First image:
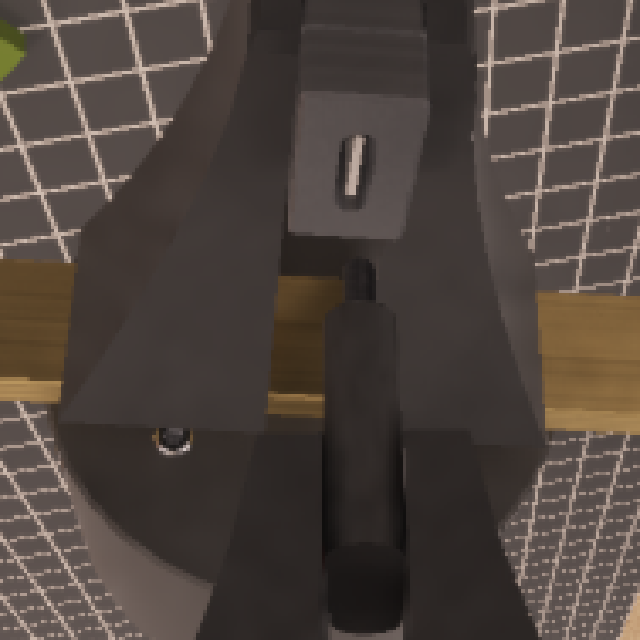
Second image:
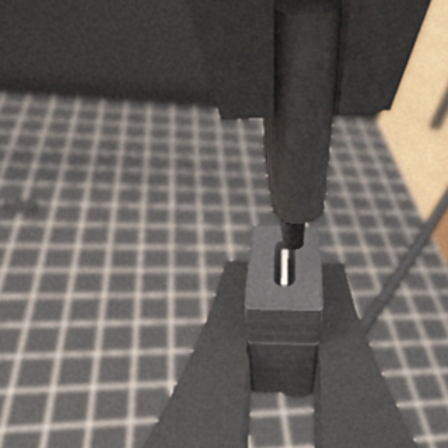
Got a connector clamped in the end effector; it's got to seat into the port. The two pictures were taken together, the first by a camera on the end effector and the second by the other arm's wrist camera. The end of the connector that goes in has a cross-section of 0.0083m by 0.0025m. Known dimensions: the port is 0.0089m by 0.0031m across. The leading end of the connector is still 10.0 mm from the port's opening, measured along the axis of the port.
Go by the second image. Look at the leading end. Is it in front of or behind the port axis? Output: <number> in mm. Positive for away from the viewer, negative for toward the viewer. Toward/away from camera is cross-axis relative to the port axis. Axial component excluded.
-3.3

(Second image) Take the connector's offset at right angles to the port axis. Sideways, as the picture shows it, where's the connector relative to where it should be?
Too far right

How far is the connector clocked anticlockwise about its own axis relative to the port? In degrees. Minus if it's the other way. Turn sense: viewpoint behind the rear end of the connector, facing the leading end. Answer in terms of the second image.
+7

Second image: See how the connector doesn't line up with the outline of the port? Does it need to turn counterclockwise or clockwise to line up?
clockwise

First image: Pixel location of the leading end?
(359, 290)

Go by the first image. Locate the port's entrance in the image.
(355, 173)

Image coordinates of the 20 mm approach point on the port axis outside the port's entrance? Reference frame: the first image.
(358, 363)

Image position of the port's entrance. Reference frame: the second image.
(284, 262)

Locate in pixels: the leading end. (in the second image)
(290, 227)

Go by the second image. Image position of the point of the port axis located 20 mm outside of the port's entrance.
(286, 142)

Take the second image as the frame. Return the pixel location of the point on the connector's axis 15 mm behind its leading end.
(293, 117)

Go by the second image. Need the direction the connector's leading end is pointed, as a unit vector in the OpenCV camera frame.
[0.01, 0.68, 0.73]

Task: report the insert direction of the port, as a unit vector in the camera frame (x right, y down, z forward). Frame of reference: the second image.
[0.01, 0.68, 0.73]

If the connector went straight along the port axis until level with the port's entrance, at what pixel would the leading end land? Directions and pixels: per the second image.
(288, 280)

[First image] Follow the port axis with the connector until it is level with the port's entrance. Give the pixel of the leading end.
(358, 201)
